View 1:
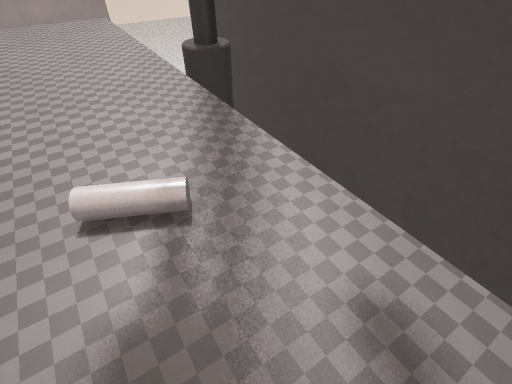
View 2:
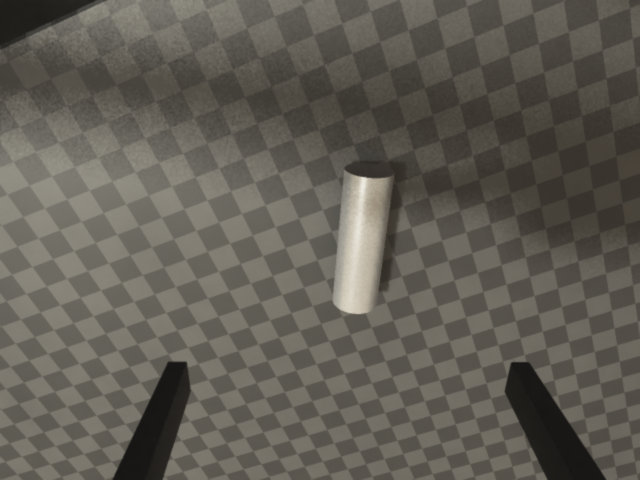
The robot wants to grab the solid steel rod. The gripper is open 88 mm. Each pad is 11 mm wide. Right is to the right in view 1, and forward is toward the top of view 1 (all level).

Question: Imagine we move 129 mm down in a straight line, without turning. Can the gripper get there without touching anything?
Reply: Yes
